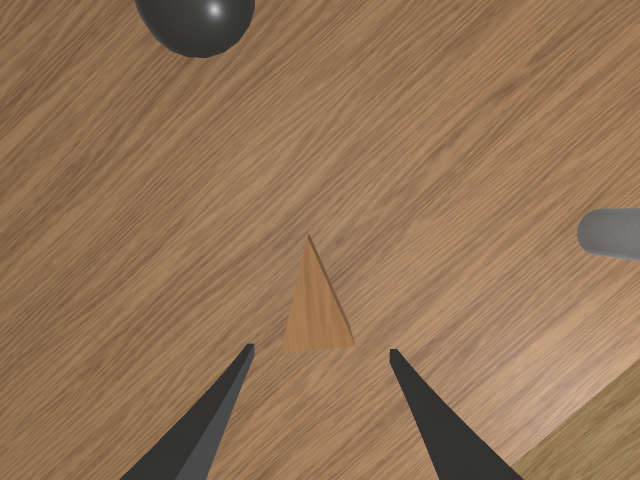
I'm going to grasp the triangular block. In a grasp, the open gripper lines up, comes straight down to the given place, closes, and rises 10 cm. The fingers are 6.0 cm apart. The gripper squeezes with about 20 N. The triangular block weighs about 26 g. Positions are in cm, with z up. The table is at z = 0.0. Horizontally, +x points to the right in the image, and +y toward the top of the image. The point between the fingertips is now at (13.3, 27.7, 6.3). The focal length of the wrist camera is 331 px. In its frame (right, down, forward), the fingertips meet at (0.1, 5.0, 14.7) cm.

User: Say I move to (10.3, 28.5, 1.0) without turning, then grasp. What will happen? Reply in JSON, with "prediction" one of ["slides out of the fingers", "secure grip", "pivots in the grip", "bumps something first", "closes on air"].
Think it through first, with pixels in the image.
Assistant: Open fingertips: (220, 299) and (320, 303)
Their height above the table: 1.0 cm
Way in: a finger hits the triangular block at (325, 321).
Answer: {"prediction": "bumps something first"}

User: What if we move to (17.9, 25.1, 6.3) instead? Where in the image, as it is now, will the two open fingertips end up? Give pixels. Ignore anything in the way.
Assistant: (358, 405) and (490, 409)
